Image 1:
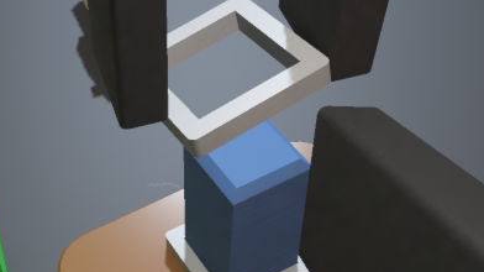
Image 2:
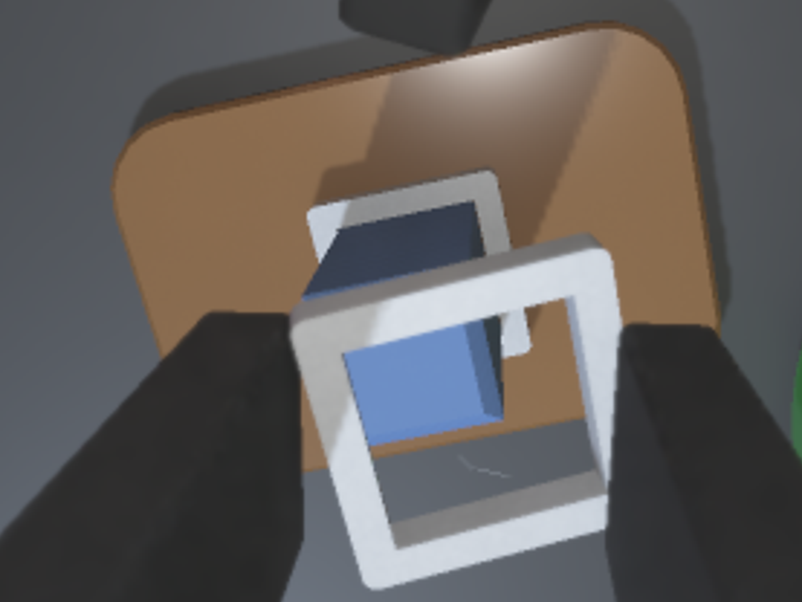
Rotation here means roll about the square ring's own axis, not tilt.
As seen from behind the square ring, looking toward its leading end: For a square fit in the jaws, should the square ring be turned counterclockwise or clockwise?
Clockwise

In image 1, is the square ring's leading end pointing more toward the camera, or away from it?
Away
